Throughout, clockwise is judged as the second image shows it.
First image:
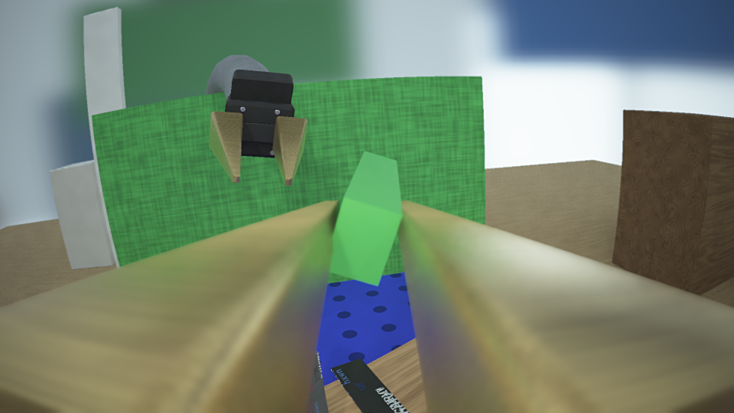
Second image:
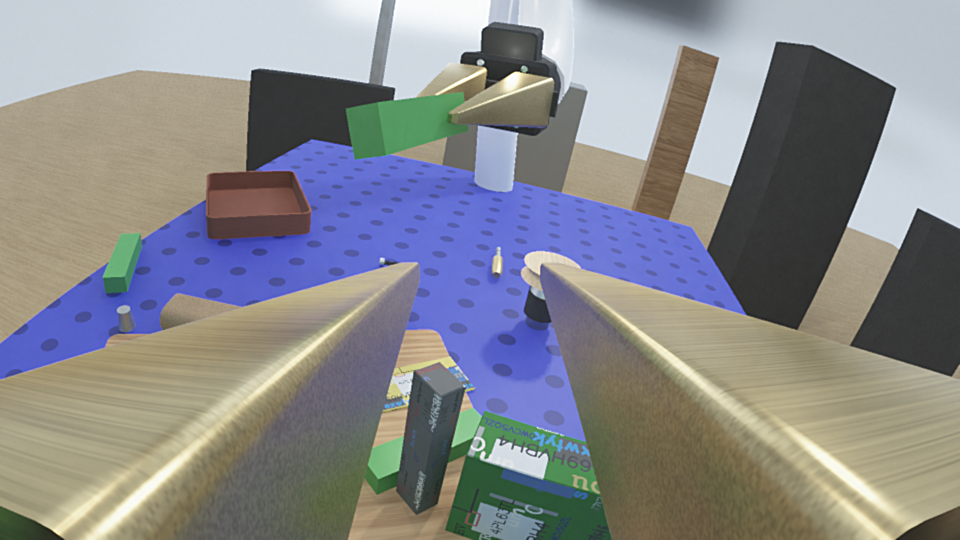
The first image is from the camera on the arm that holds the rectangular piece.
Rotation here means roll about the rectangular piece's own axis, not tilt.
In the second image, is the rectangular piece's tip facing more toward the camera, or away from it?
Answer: Toward

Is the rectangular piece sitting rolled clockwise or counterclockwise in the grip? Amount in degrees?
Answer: 16° counterclockwise

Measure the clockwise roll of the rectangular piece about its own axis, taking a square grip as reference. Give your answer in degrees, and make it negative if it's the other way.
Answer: -16
